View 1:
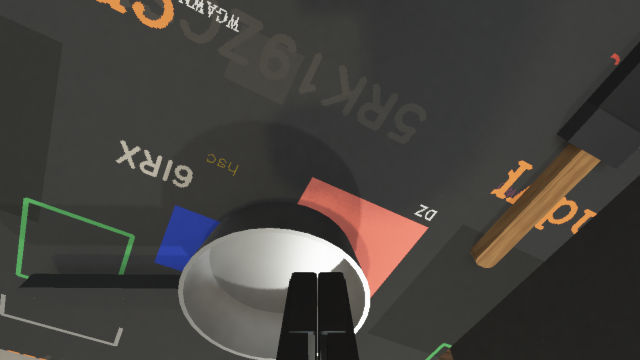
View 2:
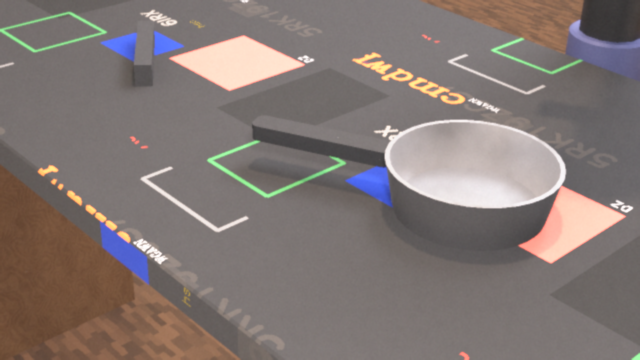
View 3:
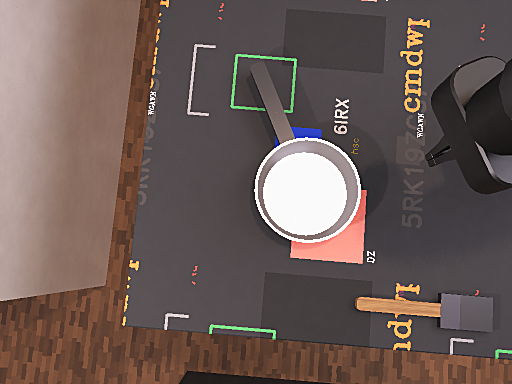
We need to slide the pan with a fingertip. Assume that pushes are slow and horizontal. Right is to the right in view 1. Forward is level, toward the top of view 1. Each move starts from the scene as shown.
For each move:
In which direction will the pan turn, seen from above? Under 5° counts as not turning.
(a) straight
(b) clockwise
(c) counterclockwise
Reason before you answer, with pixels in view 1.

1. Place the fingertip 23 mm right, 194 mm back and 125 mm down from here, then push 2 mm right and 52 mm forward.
Center of mass: (267, 275)
Path: (344, 338) to (348, 297)
Looking along the push, its line passes 67 mm right of the center of mass.
Pushing on the right turns it counterclockwise.
Answer: c

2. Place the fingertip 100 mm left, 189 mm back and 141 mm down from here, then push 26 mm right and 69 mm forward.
Center of mass: (267, 275)
Path: (208, 320) to (227, 263)
Looking along the push, its line passes 34 mm left of the center of mass.
Pushing on the left turns it clockwise.
Answer: b
